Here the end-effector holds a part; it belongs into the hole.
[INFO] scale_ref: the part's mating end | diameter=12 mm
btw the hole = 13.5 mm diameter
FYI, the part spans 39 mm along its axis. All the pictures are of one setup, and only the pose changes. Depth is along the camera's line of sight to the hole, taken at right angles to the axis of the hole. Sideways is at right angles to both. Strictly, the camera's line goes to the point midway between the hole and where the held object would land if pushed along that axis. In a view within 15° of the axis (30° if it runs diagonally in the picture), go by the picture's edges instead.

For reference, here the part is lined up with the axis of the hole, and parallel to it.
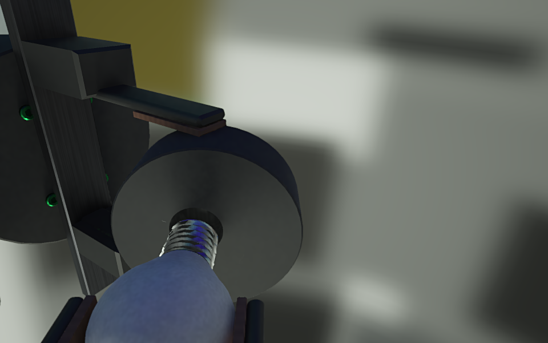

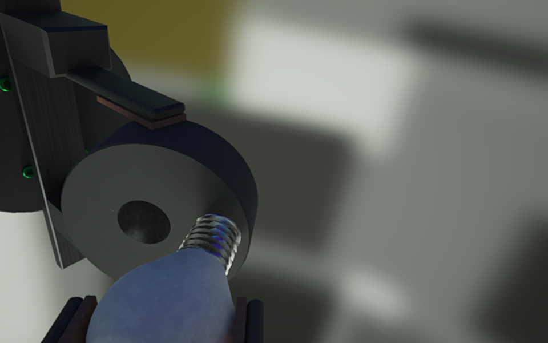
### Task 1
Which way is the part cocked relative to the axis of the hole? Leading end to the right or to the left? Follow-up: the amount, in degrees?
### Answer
6 degrees right
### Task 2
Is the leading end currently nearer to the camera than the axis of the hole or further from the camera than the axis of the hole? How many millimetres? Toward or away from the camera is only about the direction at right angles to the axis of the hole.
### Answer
9.5 mm nearer
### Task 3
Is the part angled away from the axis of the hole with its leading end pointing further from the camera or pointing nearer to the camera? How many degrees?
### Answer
7 degrees nearer
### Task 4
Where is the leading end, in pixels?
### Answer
[218, 231]

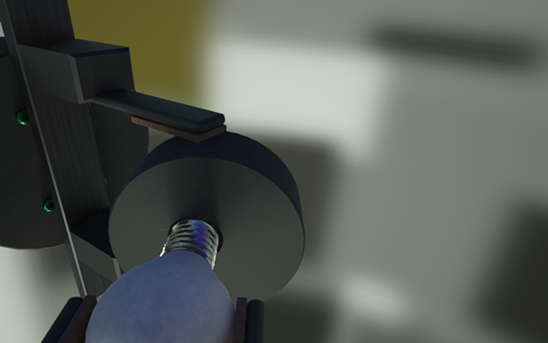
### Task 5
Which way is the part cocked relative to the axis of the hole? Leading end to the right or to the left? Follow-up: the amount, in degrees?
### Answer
0 degrees
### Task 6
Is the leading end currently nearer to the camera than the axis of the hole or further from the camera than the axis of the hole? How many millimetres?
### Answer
0.5 mm nearer
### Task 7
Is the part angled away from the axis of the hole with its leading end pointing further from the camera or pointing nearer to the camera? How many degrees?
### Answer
0 degrees
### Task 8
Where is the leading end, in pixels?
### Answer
[194, 237]

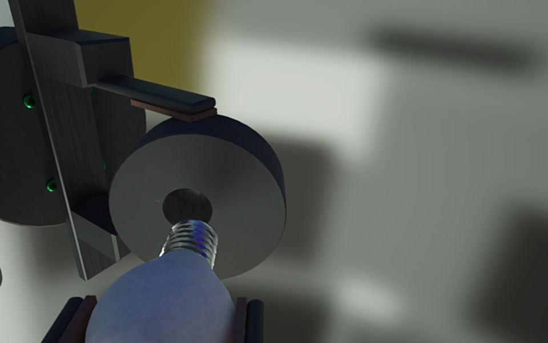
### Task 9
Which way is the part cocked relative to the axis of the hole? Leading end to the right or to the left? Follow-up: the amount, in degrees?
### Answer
0 degrees
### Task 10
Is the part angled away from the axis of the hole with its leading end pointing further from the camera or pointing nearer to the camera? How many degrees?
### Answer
0 degrees
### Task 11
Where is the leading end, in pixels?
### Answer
[194, 237]

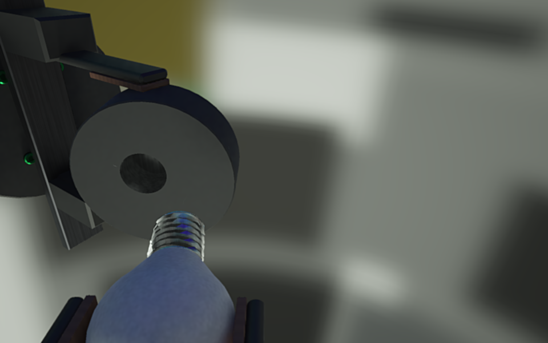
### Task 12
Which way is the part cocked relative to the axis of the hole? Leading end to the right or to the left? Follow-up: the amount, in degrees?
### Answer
8 degrees left
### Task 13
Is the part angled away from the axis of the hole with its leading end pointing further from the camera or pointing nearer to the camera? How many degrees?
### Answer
1 degree nearer
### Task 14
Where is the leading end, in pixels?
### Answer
[179, 228]

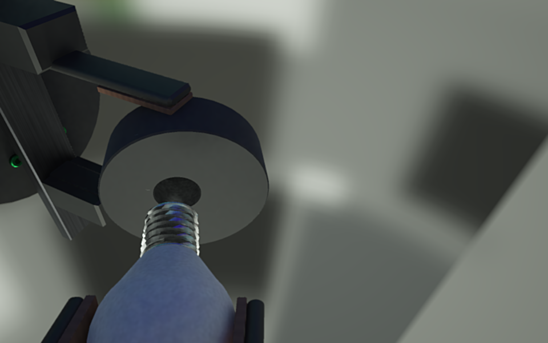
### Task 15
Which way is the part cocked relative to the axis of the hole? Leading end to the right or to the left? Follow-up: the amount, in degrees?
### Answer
0 degrees
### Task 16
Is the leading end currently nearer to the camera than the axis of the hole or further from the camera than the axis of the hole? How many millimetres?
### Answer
10.9 mm nearer
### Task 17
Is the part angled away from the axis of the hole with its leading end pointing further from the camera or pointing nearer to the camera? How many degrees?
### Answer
0 degrees
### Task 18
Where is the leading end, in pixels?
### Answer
[172, 217]
